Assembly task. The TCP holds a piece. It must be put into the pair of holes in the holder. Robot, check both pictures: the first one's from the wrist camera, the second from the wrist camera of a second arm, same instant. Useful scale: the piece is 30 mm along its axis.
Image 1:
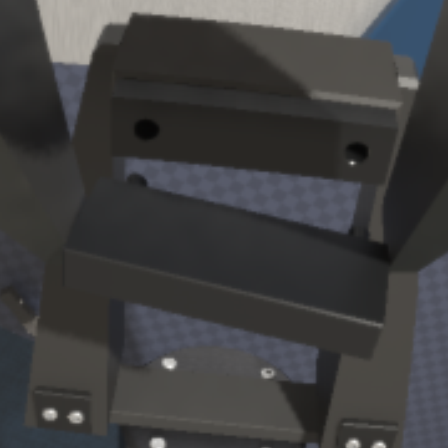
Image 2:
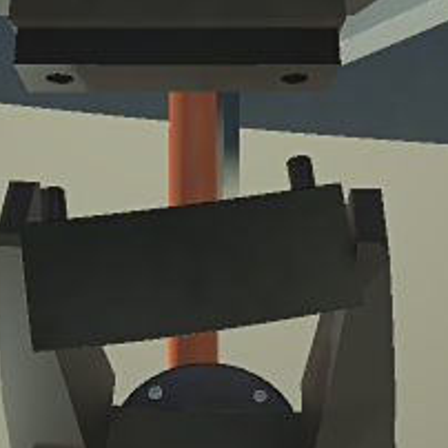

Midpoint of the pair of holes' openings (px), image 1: x=252, y=141
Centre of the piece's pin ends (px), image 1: x=247, y=206
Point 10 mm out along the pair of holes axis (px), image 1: x=250, y=167
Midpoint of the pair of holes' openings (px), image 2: x=177, y=79
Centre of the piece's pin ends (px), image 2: x=176, y=173
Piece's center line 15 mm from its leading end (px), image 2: x=188, y=253
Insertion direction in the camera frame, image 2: [0.00, -0.92, 0.40]
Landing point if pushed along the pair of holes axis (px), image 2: x=176, y=74
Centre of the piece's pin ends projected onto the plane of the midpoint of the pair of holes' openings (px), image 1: x=251, y=151
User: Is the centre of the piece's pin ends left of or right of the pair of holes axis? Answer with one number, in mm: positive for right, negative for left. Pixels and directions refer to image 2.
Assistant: -0.2
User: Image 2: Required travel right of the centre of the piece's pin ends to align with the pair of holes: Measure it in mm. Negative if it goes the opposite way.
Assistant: +0.2
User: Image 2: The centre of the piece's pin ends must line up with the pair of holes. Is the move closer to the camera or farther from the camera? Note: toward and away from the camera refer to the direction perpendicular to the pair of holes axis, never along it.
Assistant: Farther
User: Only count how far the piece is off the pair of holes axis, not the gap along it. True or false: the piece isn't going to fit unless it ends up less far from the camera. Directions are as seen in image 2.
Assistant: False
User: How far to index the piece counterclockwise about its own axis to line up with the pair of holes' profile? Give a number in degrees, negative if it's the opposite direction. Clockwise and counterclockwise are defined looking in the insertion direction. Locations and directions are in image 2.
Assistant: +3
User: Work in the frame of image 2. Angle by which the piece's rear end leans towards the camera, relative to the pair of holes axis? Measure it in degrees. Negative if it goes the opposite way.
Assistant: 0
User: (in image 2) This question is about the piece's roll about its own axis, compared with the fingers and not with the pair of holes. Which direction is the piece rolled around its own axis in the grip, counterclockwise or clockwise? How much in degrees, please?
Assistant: 7 degrees clockwise
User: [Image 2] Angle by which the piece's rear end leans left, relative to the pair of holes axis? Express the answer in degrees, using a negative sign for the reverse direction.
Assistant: -8
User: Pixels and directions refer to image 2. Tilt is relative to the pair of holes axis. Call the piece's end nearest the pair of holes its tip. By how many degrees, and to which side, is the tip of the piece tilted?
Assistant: 8° to the left
